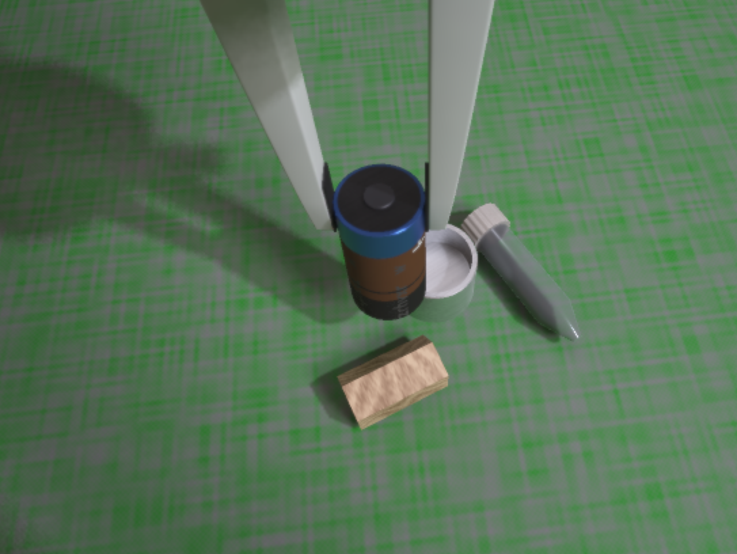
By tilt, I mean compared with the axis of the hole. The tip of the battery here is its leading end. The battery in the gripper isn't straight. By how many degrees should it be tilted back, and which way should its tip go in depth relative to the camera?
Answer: 5°, tip away from the camera

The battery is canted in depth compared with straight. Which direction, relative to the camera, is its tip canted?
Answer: Toward the camera

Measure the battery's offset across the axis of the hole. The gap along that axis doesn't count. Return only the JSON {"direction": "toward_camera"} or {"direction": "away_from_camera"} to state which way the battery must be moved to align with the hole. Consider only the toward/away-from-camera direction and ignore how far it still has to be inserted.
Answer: {"direction": "away_from_camera"}

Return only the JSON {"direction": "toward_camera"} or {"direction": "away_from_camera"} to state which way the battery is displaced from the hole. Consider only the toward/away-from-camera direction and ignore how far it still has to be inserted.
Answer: {"direction": "toward_camera"}

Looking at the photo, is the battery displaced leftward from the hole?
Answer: Yes

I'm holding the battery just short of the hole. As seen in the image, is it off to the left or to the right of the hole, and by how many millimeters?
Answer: To the left, 17.0 mm
